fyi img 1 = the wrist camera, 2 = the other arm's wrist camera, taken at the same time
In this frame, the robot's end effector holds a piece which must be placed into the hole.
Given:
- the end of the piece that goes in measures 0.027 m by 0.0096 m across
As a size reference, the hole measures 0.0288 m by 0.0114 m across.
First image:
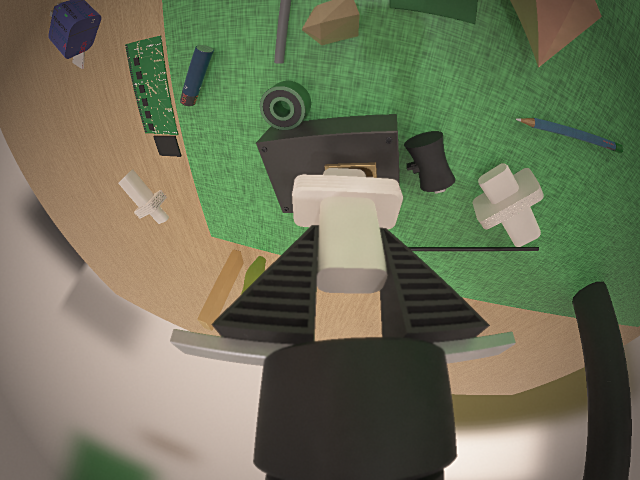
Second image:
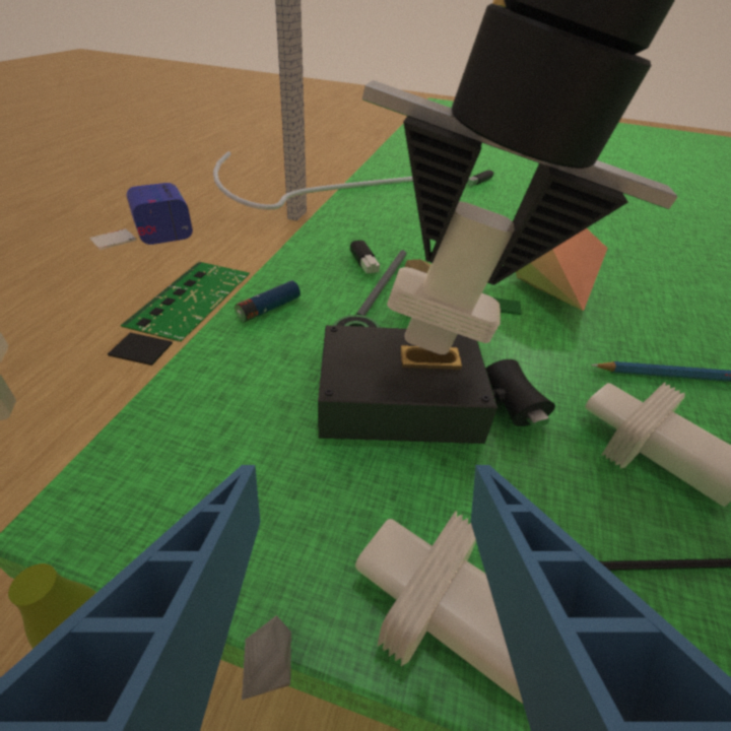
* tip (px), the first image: (344, 174)
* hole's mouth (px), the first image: (350, 176)
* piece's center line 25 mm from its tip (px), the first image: (346, 198)
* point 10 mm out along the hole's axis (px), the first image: (348, 184)
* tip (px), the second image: (426, 344)
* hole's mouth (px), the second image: (431, 355)
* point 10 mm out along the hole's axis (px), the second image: (433, 341)
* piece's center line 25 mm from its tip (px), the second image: (441, 309)
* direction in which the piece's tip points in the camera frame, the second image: [-0.26, 0.72, 0.65]
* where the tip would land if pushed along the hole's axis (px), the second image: (424, 350)
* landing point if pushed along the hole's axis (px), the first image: (345, 170)
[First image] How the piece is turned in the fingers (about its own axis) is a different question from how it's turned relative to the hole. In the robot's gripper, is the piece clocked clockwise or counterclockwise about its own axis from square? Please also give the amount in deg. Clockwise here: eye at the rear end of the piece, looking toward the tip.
0 degrees
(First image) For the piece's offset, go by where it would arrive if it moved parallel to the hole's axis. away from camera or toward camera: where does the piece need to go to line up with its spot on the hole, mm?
away from camera, 2.9 mm
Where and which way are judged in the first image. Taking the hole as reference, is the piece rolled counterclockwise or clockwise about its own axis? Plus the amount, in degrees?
13 degrees clockwise
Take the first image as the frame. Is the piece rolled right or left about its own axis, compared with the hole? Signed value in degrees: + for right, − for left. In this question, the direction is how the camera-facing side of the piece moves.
13
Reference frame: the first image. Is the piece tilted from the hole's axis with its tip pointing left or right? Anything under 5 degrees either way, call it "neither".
left
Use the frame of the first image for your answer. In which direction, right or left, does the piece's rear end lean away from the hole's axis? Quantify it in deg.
11 degrees right
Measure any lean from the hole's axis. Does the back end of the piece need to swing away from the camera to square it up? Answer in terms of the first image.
Yes
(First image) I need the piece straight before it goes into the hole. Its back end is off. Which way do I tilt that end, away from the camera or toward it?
Away from the camera.
